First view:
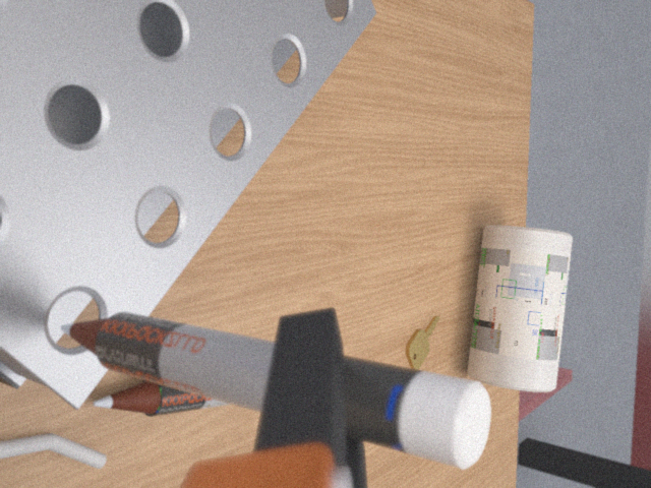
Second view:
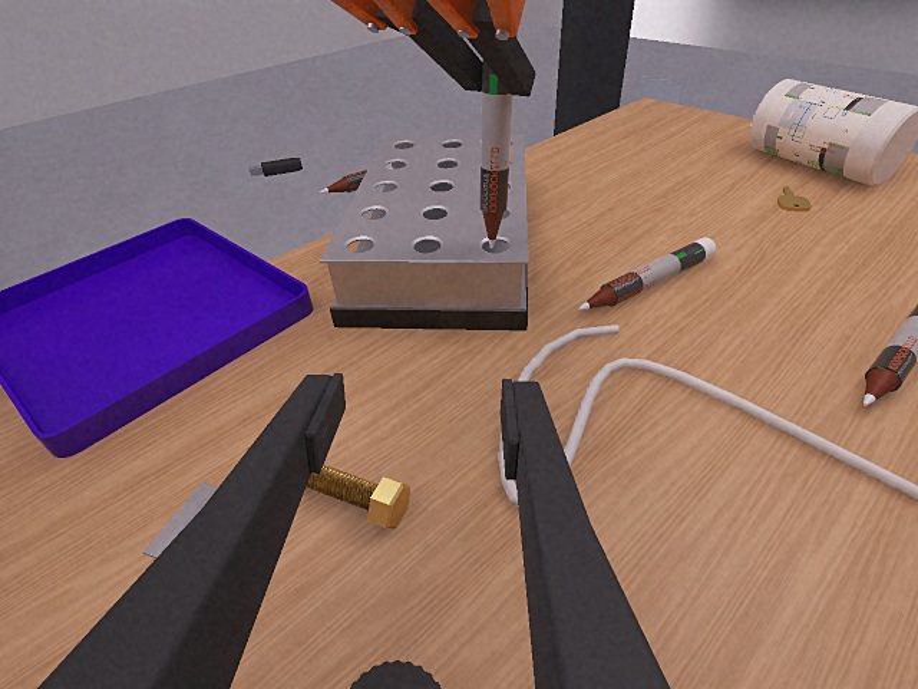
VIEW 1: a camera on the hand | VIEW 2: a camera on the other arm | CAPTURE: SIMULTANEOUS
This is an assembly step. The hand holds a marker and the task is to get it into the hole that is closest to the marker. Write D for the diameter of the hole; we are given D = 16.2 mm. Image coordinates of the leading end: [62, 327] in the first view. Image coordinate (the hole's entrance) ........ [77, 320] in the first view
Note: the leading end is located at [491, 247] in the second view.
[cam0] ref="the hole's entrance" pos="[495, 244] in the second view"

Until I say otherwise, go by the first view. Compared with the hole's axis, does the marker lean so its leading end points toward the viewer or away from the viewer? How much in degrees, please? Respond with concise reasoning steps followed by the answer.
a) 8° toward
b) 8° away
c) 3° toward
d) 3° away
If it were straight, the marker would be seen about 32° from end-on
It's seen about 35° from end-on
Its tail end leans 35 - 32 = 3° away from the viewer, so its leading end points toward the viewer
Final answer: c

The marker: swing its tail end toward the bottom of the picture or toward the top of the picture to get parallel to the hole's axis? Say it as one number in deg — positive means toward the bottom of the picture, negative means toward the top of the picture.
2

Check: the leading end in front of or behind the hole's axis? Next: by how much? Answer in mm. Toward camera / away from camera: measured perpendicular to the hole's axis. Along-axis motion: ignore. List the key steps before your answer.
The first view: leading end at [62, 327], hole at [77, 320]
The second view: leading end at [491, 247], hole at [495, 244]
Let g be the gap along the axis, d the offset away from the first view's camera, and s the offset downward in the first view
s ≈ 2.9 mm
In the first view it looks -2.9 mm out along the axis: 0.55 g + 0.84 d - 0.01 s = -2.9
In the second view it looks -1.9 mm out along the axis: 0.86 g + 0.18 d - 0.47 s = -1.9
Solving: g = 0.1 mm, d = -3.5 mm
Final answer: In front, 3.5 mm
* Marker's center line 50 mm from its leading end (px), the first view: [191, 358]
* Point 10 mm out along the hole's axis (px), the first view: [97, 326]
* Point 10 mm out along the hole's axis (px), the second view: [495, 229]
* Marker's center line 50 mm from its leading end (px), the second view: [495, 160]
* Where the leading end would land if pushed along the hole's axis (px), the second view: [491, 248]
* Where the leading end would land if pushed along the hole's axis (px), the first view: [62, 327]
